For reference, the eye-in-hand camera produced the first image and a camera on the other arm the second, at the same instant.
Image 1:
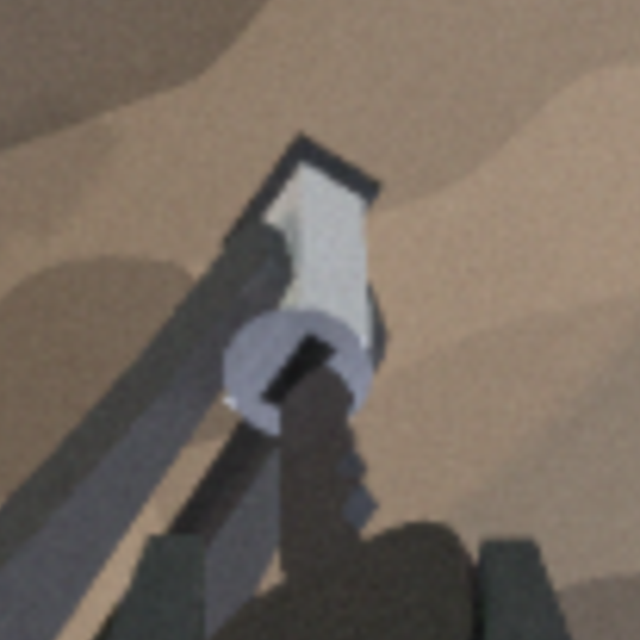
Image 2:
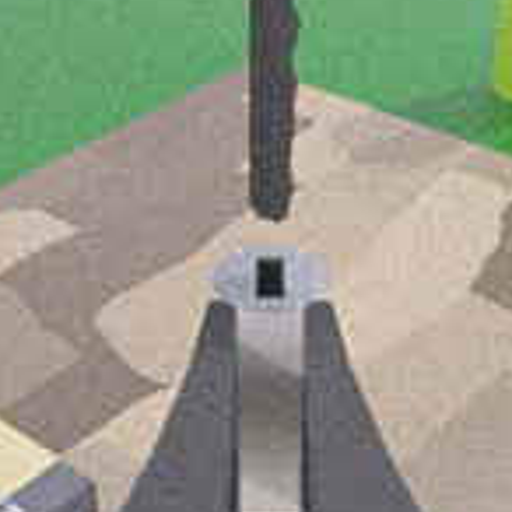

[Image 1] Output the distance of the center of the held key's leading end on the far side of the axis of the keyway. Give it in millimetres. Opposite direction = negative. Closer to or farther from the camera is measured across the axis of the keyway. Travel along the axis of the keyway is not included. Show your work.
Image 1: tip at [322, 382], keyway at [297, 373]
Image 2: tip at [274, 216], keyway at [270, 278]
Let g be the gap along the axis, d the offset away from image 1's camera, and s the offset to the right in image 1
s ≈ 2.2 mm
In image 1 it looks 0.7 mm out along the axis: 0.47 g + 0.88 d - 0.01 s = 0.7
In image 2 it looks 7.0 mm out along the axis: 0.83 g - 0.47 d + 0.31 s = 7.0
Solving: g = 6.2 mm, d = -2.5 mm
Final answer: -2.5
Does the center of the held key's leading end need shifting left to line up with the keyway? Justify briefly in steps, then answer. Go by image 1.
Tip at [322, 382], keyway at [297, 373]
Gap along the axis ≈ 6.2 mm
Pushed straight in, it lands at [322, 349]
Its miss has a component of 24.5 px right
Scale that way ≈ 11.04 px/mm
Offset = 24.5 / 11.04 = 2.2 mm
Final answer: yes
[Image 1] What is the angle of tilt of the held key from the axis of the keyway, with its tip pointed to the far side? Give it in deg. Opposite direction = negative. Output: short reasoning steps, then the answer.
Tip at [322, 382]
30 mm back along its center line: [333, 566]
If it were straight, that would be at [324, 573]
The difference has a component of 7.1 px to the near side
At about 11.1 px/mm, that's 7.1 / 11.1 = 0.6 mm
Its back end leans asin(0.6 / 30) = 1° that way, so its tip points to the far side
Final answer: 1
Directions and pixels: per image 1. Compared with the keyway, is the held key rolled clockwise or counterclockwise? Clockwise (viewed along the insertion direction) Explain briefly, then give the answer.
Across its tip, its midline runs from [311, 388] to [333, 376]
Matched to the keyway, that would run from [315, 391] to [329, 372]
So it's rolled about 26° clockwise
Final answer: clockwise
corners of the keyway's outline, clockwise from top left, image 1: [307, 330], [338, 349], [288, 415], [257, 397]
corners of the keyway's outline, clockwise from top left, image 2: [255, 258], [284, 258], [285, 298], [254, 298]
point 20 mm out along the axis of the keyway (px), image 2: [270, 122]
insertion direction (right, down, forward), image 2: [0.00, 0.88, 0.48]
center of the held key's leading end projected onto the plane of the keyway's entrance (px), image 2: [273, 262]
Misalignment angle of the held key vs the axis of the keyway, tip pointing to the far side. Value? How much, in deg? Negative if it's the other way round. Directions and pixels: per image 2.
-2
